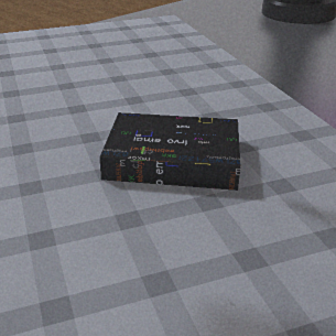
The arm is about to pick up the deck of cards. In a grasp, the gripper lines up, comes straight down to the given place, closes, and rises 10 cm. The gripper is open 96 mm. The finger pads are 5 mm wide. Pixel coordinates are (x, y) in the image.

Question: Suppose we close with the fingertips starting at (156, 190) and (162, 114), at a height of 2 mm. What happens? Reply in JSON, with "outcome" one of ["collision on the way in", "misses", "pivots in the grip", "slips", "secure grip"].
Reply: {"outcome": "secure grip"}
